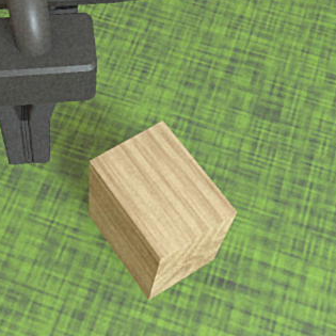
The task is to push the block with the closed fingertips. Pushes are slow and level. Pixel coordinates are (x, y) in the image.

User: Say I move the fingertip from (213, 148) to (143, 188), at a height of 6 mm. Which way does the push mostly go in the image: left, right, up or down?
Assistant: left

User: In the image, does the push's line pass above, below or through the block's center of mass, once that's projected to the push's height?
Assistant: Above it

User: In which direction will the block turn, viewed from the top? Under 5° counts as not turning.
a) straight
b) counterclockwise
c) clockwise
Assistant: b
